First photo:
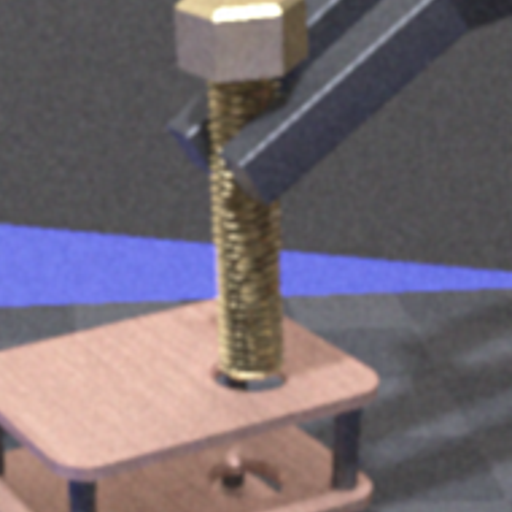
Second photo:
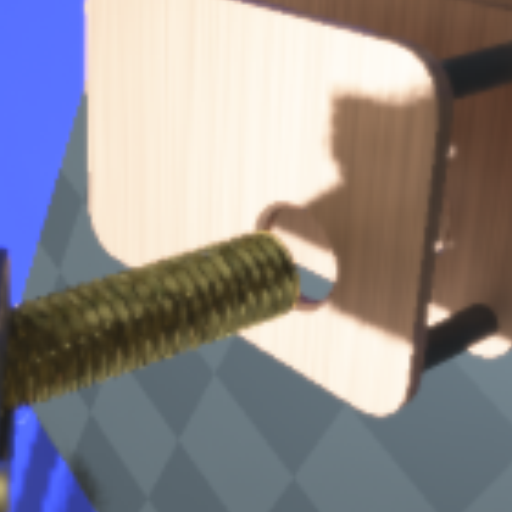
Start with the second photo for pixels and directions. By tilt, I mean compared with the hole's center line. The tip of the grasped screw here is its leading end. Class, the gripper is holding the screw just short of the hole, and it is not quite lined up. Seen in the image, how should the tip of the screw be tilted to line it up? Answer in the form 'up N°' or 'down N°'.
up 2°
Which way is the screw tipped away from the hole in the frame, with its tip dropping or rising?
dropping
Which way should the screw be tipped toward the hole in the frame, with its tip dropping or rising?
rising
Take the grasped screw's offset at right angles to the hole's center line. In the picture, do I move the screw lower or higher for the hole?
Move it higher in the picture.
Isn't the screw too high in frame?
No
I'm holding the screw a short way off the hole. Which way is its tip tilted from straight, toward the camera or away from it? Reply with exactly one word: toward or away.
toward
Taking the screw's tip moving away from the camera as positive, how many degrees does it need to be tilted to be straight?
3°
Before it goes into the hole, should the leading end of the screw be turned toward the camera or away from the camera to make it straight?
away
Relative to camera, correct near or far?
Near
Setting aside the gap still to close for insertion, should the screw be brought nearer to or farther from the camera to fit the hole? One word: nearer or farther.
nearer
